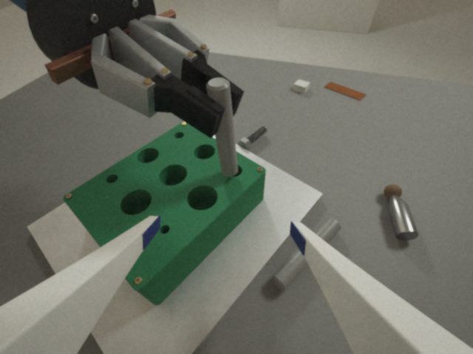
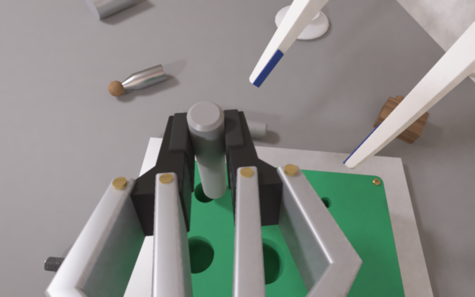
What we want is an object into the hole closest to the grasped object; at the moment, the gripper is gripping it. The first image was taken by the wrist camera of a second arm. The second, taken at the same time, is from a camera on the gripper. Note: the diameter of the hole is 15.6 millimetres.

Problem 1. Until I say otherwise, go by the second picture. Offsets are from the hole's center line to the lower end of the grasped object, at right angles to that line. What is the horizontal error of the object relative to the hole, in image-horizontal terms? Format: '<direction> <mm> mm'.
right 6.4 mm
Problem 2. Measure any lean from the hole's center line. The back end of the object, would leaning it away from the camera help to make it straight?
Yes
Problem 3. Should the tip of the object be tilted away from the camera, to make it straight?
No
